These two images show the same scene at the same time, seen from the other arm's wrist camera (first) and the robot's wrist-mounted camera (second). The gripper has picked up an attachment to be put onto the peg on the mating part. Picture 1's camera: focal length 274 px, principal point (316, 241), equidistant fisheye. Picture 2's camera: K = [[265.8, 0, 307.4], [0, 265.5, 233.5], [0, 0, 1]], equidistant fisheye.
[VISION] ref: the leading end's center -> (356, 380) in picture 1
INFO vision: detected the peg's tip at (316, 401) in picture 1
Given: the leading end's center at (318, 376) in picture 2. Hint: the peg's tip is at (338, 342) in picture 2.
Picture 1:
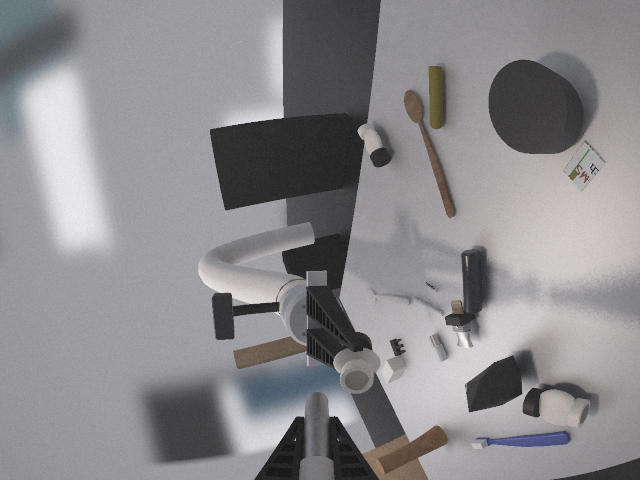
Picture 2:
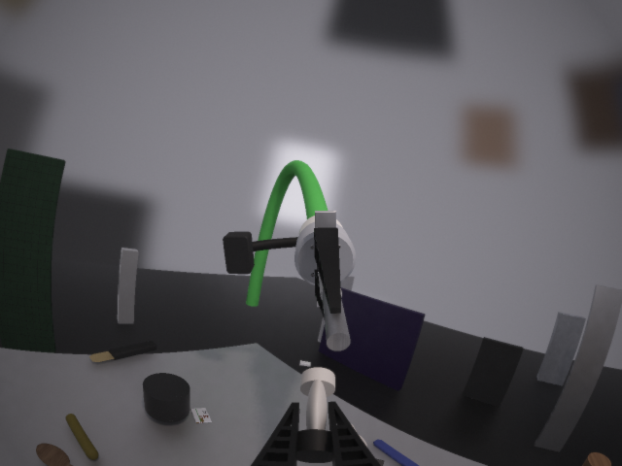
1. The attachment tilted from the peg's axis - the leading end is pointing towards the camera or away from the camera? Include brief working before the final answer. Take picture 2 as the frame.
If it were straight, the attachment would be seen about 47° from end-on
It's seen about 55° from end-on
Its tail end leans 55 - 47 = 8° away from the camera, so its leading end points towards the camera
=> Towards
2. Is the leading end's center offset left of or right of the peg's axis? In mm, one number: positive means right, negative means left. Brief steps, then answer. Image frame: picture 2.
Leading end at (318, 376), peg at (338, 342)
Gap along the axis ≈ 4.8 mm
Pushed straight on, it lands at (318, 372)
Its miss has a component of 23.2 px left
Scale that way ≈ 1.49 px/mm
Offset = 23.2 / 1.49 = 15.6 mm
=> -15.6
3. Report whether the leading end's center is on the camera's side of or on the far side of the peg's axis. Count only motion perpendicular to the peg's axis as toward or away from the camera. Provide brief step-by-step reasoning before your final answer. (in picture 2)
Picture 2: leading end at (318, 376), peg at (338, 342)
Picture 1: leading end at (356, 380), peg at (316, 401)
Let g be the gap along the axis, d the offset away from picture 2's camera, and s the offset to the right in picture 2
s ≈ -15.5 mm
In picture 2 it looks 22.4 mm out along the axis: 0.64 g + 0.77 d + 0.05 s = 22.4
In picture 1 it looks 27.3 mm across the axis (right is positive): 1.0 d - 0.08 s = 27.3
Solving: g = 4.9 mm, d = 26.1 mm
=> Far side
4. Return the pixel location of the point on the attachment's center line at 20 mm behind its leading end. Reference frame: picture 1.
(357, 366)
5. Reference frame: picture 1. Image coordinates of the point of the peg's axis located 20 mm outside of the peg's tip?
(316, 387)
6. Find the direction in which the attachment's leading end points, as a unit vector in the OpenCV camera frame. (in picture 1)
[-0.14, 0.06, -0.99]
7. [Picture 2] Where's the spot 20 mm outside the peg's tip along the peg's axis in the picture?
(341, 363)
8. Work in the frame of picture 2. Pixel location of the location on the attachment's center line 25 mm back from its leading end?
(316, 407)
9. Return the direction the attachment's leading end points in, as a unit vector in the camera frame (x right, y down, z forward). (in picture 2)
[0.06, -0.40, 0.91]
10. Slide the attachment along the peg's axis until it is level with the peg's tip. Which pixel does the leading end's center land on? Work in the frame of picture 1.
(357, 384)
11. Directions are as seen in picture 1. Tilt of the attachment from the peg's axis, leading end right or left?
Left
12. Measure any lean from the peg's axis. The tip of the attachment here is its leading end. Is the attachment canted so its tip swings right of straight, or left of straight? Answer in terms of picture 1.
Left
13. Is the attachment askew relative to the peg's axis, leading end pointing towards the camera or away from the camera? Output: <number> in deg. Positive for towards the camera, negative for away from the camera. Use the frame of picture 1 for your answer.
-2
